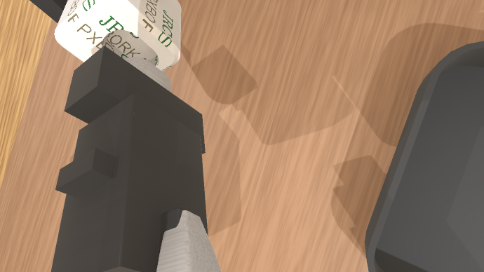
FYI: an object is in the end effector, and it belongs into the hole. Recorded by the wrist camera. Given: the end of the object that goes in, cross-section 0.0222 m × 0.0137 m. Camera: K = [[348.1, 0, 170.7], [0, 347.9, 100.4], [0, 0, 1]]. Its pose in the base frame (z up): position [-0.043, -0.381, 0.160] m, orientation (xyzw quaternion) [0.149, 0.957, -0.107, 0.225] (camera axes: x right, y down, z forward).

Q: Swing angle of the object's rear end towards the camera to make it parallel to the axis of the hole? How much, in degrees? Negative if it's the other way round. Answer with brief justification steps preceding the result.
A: If it were straight, the object would be seen about 44° from end-on
It's seen about 46° from end-on
Its rear end leans 46 - 44 = 2° farther from the camera, so its leading end points closer to the camera
Answer: 2

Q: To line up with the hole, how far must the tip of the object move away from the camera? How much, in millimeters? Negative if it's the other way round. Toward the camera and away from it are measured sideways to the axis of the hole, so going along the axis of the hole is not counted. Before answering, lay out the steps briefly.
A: Leading end at (143,76), hole at (130,53)
Gap along the axis ≈ 16.9 mm
Pushed straight in, it lands at (147,47)
Its miss has a component of 9.2 px closer to the camera
Scale that way ≈ 1.93 px/mm
Offset = 9.2 / 1.93 = 4.8 mm
Answer: 4.8

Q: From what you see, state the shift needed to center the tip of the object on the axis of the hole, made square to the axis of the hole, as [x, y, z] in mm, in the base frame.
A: [7.8, -0.2, 0.4]

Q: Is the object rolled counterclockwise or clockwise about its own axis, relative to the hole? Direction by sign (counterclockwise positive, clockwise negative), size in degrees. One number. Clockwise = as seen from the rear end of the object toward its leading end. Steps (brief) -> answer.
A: Across its leading end, its midline runs from (122,61) to (163,90)
Matched to the hole, that would run from (122,60) to (163,90)
So it's rolled about 2° counterclockwise
Answer: 2

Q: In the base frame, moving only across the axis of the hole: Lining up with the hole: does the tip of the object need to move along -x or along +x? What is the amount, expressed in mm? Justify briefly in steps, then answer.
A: Move right ≈ -6.1 mm, along [-0.75, 0.33, -0.57]
Move farther from the camera ≈ 4.8 mm, along [0.66, 0.38, -0.65]
x: -6.1 × -0.75 + 4.8 × 0.66 = 7.7 mm
Answer: +x, 7.7 mm

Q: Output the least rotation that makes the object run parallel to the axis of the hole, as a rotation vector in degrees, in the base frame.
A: [3, 0, -1]

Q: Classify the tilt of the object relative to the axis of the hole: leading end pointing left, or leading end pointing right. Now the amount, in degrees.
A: Left, 3°

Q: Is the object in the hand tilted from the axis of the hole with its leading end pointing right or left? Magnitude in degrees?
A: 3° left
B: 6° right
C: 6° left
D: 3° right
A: A

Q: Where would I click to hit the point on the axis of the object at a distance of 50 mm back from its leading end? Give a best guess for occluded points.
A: (136,207)

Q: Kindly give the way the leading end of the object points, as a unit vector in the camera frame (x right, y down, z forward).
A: [-0.01, -0.76, 0.65]

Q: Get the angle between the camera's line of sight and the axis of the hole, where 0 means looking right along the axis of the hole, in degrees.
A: 40°

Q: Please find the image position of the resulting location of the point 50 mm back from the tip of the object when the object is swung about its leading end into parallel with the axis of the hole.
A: (128,204)
